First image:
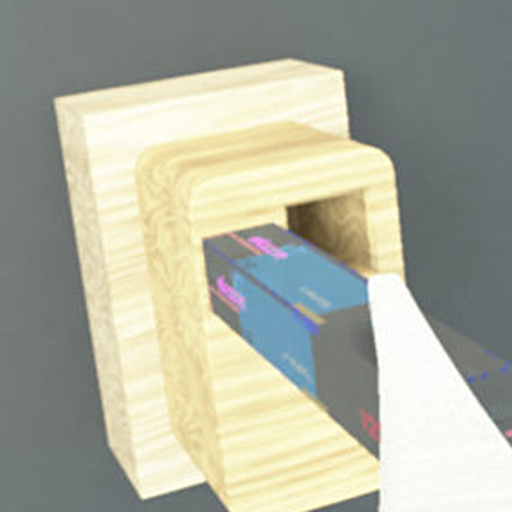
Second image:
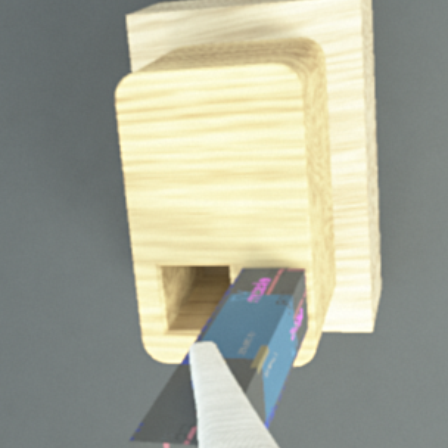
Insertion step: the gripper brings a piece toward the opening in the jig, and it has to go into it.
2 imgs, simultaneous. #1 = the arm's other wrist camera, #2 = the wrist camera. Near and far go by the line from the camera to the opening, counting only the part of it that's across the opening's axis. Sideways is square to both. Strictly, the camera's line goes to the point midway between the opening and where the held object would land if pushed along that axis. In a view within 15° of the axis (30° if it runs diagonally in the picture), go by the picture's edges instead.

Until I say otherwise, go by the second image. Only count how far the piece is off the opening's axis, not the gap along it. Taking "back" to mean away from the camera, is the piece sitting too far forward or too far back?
too far forward
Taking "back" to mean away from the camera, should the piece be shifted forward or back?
back
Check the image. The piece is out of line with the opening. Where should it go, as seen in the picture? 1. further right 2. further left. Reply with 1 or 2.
2
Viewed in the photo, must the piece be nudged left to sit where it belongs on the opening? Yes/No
Yes
